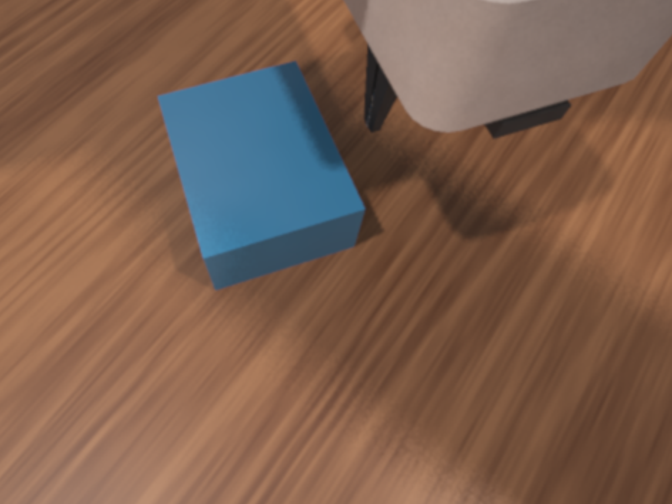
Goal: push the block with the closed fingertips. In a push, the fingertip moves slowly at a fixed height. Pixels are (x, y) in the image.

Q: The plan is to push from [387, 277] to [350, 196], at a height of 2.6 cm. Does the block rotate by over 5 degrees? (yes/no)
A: yes
